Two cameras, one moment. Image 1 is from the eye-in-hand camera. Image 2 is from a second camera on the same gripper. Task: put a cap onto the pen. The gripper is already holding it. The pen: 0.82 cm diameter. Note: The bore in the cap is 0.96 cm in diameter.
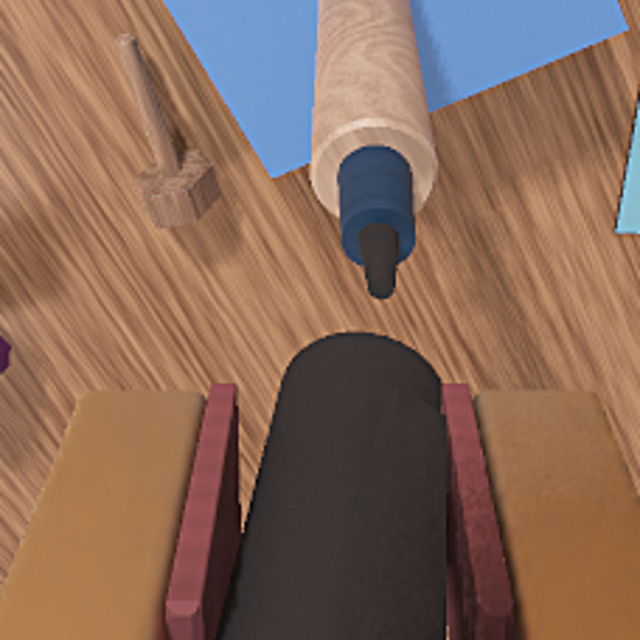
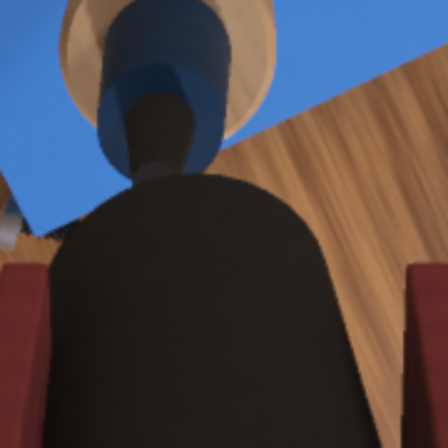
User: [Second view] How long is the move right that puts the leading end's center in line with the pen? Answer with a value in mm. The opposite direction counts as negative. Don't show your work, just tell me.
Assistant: -1.9

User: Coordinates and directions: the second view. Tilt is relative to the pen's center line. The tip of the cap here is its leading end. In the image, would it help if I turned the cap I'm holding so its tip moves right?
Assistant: Yes

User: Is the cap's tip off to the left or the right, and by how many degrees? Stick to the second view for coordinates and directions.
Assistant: The left, 8°

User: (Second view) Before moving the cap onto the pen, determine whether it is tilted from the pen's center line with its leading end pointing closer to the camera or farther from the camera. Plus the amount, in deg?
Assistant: 5 degrees closer

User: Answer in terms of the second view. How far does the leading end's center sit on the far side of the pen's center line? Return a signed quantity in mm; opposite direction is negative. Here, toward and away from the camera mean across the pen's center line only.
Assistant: -0.5
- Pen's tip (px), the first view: (381, 289)
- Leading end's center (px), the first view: (363, 400)
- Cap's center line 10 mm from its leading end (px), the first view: (349, 508)
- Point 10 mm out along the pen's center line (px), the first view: (386, 376)
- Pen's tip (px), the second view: (155, 184)
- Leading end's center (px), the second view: (185, 304)
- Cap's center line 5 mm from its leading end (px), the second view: (196, 380)
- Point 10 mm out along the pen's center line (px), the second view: (145, 287)
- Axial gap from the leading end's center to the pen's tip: 12.1 mm
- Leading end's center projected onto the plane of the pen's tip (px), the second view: (191, 177)
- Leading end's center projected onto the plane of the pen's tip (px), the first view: (360, 292)

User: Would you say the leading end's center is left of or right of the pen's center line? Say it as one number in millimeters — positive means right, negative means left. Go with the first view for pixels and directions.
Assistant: -1.9

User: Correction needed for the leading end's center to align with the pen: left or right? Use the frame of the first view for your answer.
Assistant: Right
